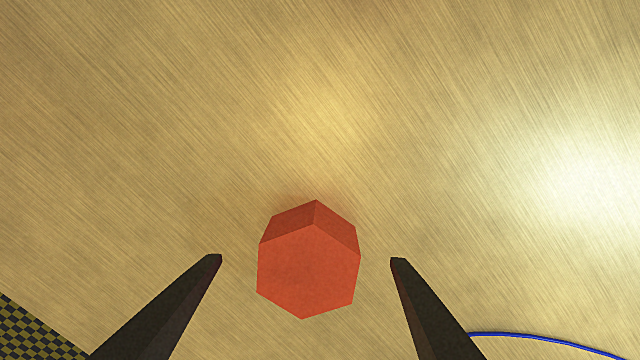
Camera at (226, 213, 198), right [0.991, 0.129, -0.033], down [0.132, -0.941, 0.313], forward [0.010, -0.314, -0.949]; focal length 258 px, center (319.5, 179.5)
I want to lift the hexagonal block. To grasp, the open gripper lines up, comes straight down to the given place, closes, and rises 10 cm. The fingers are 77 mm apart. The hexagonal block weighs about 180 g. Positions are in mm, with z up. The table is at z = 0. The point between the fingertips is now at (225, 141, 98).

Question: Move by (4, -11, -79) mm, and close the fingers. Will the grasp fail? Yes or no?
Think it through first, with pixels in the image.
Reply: Open fingertips: (268, 208) and (369, 210)
Their height above the table: 19 mm
Way in: clear.
The fingers overlap it by 25 mm from their tips.
They meet a corner or a slope.
That's too steep for friction to hold.
Answer: Yes
